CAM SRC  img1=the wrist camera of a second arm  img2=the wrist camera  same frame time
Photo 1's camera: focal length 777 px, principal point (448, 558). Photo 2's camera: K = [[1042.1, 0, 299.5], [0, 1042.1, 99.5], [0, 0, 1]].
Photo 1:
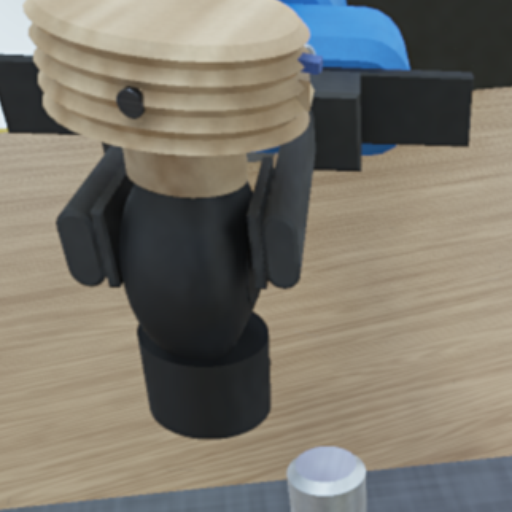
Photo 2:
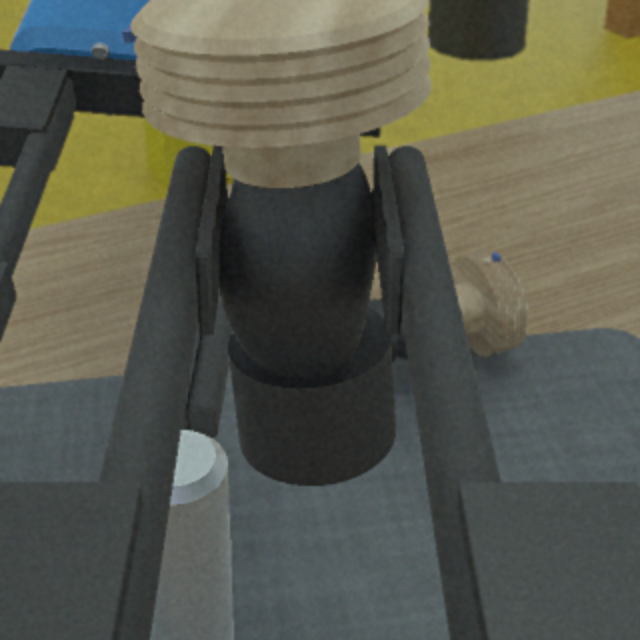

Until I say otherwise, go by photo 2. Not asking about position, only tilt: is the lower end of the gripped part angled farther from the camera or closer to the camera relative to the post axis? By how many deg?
4° closer

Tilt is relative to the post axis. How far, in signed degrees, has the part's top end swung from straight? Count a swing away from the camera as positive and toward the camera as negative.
+4°

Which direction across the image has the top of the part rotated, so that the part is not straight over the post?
Left

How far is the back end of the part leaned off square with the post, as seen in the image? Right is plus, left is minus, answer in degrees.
-4°

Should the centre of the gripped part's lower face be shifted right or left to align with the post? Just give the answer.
Left

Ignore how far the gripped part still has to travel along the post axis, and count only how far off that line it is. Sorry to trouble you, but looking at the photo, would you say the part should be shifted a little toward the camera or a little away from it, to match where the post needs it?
away

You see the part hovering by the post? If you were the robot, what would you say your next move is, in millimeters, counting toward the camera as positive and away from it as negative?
-8 mm
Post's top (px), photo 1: (325, 464)
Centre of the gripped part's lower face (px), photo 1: (211, 403)
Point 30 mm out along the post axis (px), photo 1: (317, 339)
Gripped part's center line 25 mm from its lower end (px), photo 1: (200, 296)
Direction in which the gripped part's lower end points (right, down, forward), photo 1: [-0.14, 0.68, 0.72]
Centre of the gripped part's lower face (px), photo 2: (317, 433)
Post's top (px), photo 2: (176, 457)
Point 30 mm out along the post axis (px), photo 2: (167, 311)
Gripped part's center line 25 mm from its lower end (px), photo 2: (305, 297)
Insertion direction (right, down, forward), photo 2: [0.00, 0.91, 0.41]
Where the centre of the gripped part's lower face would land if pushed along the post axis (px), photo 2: (317, 486)
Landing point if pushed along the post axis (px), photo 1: (219, 447)
